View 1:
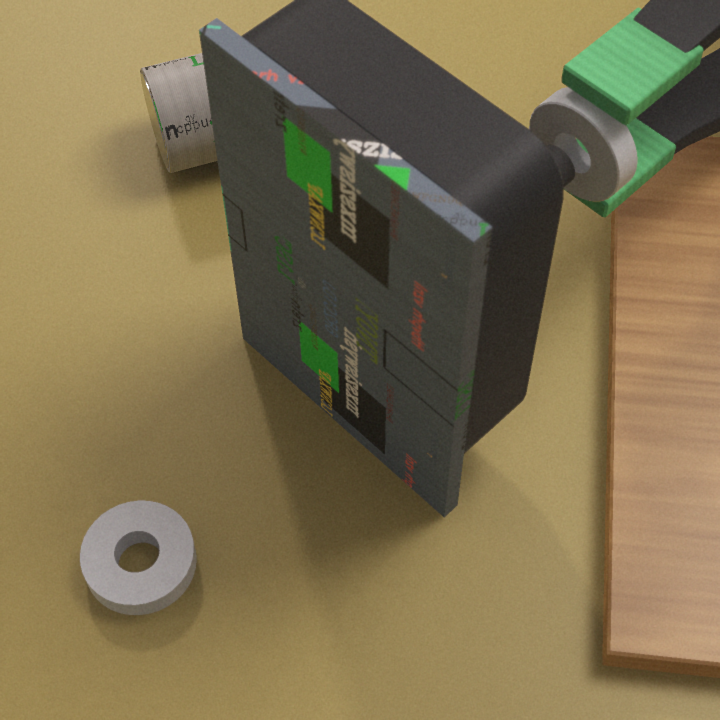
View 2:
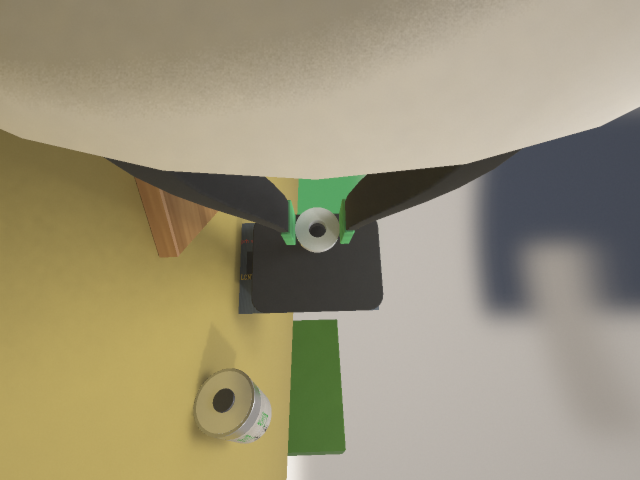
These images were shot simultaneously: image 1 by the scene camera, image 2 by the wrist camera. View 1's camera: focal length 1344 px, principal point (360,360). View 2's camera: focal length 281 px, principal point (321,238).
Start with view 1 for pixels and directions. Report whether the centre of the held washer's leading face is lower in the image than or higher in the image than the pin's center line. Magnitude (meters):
0.0002 m lower
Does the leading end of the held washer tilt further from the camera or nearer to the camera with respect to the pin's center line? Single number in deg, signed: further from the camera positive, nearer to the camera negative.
0.0
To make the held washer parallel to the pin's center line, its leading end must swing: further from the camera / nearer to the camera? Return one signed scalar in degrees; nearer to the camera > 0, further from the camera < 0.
0.0
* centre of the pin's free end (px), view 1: (558,163)
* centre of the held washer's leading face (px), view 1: (572,153)
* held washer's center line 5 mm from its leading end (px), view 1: (588,139)
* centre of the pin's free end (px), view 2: (317,233)
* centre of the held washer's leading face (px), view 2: (317,231)
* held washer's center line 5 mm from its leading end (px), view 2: (317,228)
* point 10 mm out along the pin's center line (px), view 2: (317,228)
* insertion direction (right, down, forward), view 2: [-0.01, 0.23, 0.97]
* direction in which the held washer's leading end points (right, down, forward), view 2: [-0.01, 0.22, 0.97]
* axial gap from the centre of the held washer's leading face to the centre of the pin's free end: 0.0041 m
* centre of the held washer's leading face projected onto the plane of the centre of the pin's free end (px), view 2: (317,233)
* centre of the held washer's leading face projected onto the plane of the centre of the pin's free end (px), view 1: (558,164)
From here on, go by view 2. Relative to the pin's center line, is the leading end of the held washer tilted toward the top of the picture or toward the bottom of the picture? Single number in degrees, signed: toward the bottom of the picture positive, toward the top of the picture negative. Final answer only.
-0.3
